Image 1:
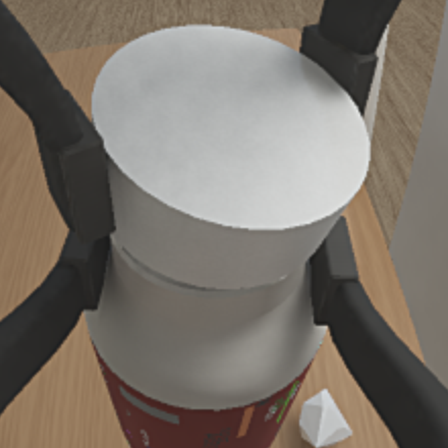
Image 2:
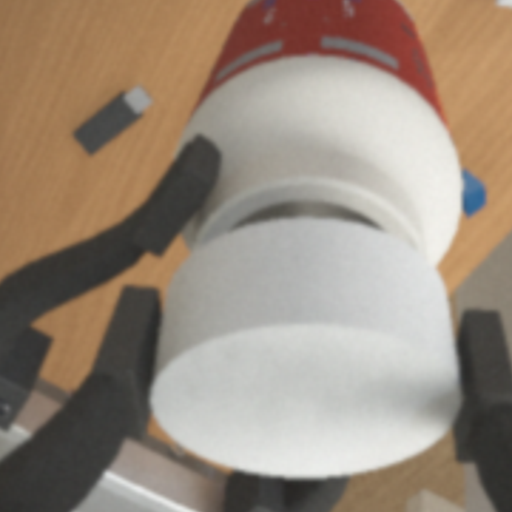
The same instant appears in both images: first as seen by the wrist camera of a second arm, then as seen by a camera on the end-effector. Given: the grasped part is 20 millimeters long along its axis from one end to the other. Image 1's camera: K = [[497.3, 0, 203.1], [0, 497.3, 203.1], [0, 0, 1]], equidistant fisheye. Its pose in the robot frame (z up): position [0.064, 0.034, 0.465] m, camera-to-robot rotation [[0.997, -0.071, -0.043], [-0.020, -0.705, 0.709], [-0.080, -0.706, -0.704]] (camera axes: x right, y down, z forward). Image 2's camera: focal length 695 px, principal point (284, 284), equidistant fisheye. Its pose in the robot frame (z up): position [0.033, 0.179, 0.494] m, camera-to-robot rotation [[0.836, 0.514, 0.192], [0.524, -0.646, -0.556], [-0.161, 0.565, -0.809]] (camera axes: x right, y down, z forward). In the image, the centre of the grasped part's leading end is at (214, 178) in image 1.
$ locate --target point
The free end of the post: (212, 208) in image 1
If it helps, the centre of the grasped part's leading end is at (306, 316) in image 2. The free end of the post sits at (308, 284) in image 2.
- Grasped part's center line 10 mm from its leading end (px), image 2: (306, 363)
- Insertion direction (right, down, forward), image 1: [-0.03, 0.70, 0.71]
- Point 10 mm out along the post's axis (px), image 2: (306, 319)
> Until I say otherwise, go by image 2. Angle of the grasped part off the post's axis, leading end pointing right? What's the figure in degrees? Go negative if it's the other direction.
-4
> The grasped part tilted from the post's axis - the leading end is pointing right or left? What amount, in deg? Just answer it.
4 degrees left
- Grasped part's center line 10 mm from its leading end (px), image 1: (225, 145)
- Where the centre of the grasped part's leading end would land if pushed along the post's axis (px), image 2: (308, 284)
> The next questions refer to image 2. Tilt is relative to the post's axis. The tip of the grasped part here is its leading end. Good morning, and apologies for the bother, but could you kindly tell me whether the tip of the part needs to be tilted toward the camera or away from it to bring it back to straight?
Away
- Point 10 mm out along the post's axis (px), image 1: (214, 173)
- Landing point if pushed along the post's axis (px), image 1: (212, 208)
